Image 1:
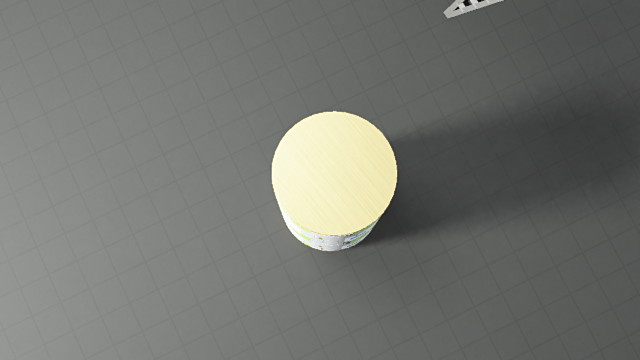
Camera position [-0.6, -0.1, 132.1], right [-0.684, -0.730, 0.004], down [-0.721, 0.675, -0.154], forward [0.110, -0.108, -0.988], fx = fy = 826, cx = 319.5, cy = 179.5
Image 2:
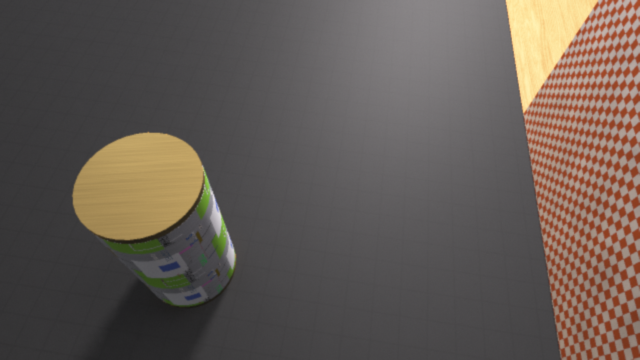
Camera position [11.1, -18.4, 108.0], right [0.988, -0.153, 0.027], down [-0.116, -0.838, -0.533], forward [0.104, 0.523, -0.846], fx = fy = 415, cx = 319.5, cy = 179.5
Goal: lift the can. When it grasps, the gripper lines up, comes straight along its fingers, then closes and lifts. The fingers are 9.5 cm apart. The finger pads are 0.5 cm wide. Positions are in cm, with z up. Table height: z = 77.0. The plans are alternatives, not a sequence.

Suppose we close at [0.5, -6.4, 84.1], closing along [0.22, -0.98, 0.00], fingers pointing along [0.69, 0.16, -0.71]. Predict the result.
The fingers miss it, and close on air.

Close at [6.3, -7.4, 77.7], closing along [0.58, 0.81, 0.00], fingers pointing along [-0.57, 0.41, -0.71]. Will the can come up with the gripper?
No.
